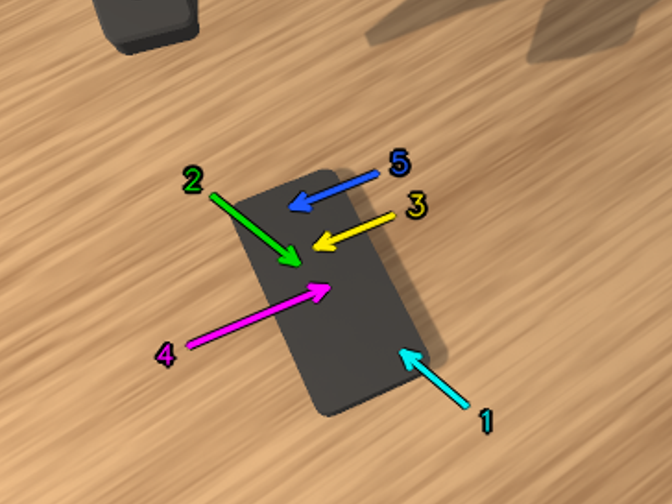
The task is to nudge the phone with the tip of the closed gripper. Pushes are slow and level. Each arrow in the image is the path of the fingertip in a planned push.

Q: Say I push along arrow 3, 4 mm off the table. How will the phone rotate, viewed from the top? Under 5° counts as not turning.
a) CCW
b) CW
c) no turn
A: a
